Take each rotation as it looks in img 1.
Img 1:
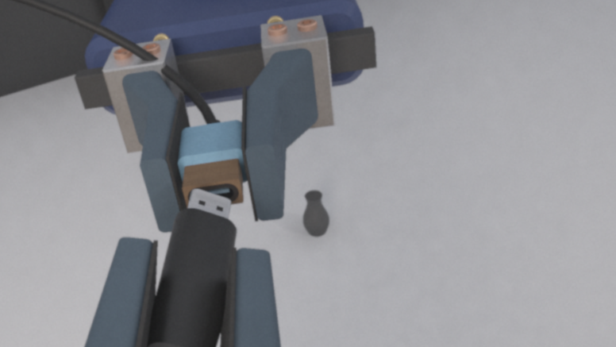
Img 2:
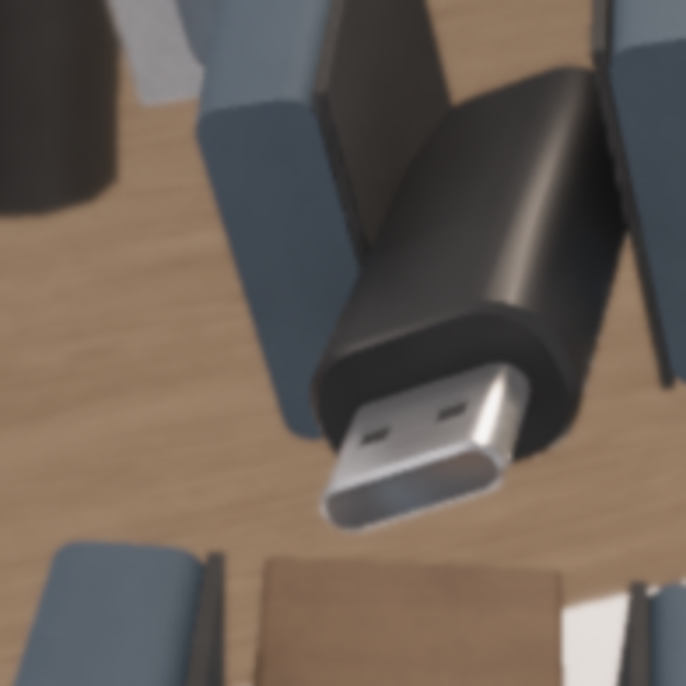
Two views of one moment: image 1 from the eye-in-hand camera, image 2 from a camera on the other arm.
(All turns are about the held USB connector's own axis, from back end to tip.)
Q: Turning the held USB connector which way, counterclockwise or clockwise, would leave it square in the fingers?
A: counterclockwise
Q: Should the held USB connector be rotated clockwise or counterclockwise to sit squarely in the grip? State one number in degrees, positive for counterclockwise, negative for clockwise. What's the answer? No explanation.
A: 14
